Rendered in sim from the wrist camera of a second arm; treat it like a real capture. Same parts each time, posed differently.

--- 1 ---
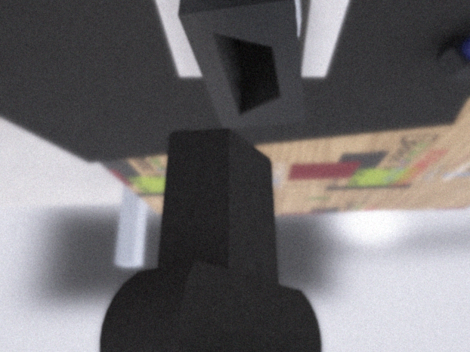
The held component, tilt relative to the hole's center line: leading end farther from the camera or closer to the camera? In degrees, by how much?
closer, 3 degrees

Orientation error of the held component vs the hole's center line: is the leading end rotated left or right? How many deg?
left, 1 degree

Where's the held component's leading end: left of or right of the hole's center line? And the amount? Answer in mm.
left, 4.1 mm

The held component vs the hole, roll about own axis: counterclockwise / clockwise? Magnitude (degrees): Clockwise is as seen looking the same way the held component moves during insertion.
counterclockwise, 23 degrees

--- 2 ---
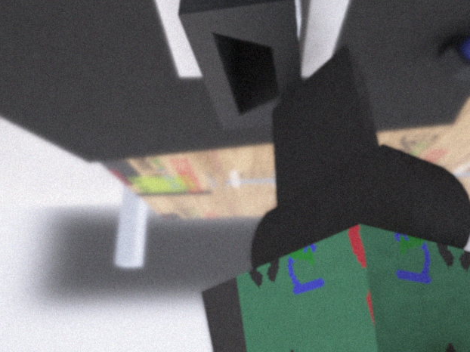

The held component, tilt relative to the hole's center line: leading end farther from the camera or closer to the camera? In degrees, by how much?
0 degrees

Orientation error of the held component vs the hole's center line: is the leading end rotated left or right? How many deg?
0 degrees

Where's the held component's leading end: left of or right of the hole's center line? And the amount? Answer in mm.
right, 14.2 mm

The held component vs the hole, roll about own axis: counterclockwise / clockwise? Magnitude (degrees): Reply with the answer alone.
clockwise, 41 degrees

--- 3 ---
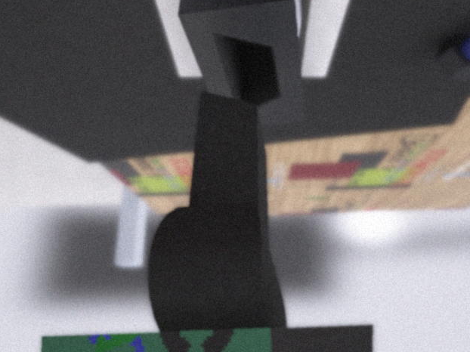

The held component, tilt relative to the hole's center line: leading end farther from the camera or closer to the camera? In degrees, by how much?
farther, 4 degrees

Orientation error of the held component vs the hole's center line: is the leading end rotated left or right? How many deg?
right, 1 degree

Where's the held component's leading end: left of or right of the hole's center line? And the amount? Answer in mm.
left, 2.7 mm

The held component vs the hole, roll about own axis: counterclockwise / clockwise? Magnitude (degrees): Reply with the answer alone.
clockwise, 1 degree

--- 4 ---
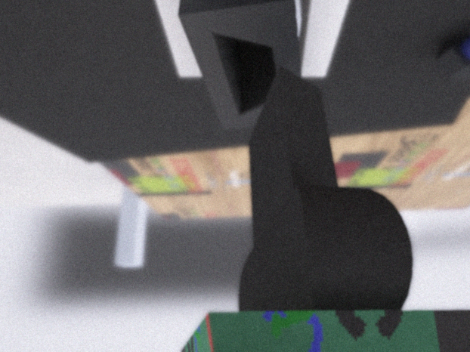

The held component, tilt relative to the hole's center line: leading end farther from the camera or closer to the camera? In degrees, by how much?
0 degrees

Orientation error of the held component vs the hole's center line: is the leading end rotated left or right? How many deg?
left, 2 degrees

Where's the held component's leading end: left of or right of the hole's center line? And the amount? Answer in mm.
right, 6.1 mm

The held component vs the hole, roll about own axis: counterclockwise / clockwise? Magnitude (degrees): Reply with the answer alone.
clockwise, 22 degrees

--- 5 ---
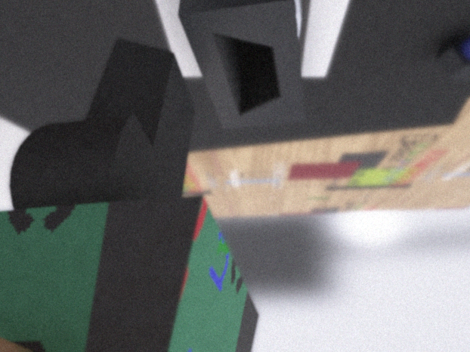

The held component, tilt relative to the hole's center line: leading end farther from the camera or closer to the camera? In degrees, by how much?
farther, 8 degrees

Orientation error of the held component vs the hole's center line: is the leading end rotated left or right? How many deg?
right, 2 degrees

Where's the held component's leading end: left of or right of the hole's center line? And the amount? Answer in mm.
left, 17.6 mm

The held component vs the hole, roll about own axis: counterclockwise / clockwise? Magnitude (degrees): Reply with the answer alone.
0 degrees

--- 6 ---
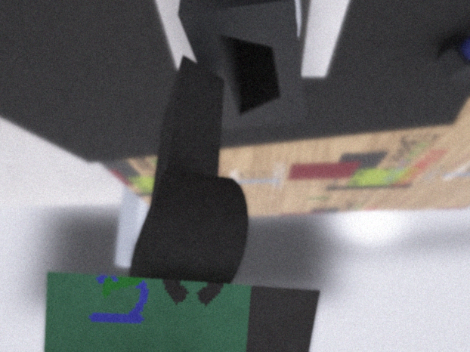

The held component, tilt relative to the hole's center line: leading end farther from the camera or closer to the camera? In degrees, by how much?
closer, 5 degrees

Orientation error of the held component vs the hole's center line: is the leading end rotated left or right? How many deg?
right, 1 degree

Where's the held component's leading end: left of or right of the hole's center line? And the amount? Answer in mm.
left, 11.8 mm

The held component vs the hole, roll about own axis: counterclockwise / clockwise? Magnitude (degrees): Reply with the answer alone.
clockwise, 28 degrees
